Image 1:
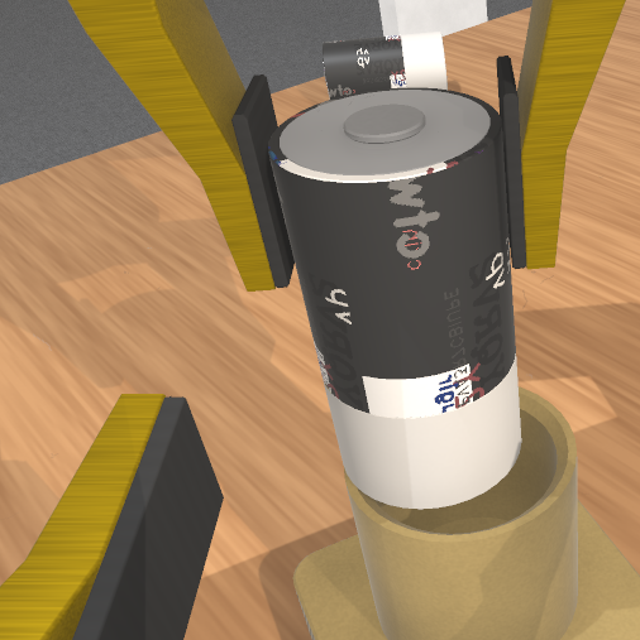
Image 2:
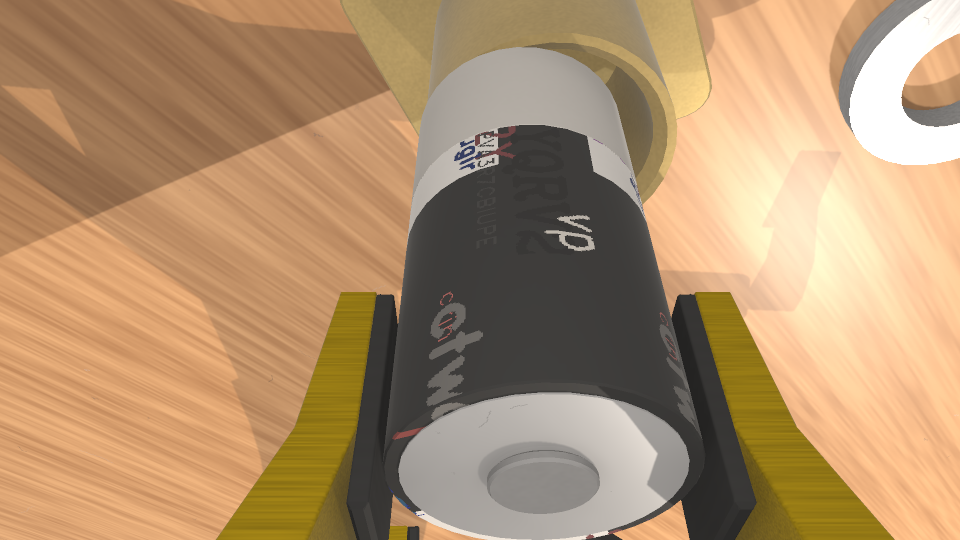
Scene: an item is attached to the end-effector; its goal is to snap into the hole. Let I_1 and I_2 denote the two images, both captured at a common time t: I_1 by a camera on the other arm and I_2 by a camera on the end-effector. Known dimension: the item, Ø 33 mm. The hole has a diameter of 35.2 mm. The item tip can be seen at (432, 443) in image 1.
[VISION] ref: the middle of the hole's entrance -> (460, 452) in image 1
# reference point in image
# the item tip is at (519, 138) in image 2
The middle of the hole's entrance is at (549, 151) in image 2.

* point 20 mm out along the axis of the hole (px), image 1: (449, 365)
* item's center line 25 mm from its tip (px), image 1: (416, 334)
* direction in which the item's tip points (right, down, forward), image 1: [0.06, 0.79, 0.61]
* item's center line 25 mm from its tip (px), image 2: (526, 241)
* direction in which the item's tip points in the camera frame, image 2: [0.00, -0.70, 0.71]
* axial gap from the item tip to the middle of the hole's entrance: 0.1 mm
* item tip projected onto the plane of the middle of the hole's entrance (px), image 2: (519, 138)
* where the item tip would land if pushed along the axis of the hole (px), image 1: (432, 444)
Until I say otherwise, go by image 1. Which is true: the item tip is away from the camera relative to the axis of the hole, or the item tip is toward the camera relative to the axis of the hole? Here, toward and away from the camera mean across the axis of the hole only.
away
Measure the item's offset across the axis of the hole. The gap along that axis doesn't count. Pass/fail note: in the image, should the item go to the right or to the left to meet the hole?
To the right
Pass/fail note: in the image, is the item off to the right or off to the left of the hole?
Off to the left
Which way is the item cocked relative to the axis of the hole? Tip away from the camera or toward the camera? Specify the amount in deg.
0 degrees
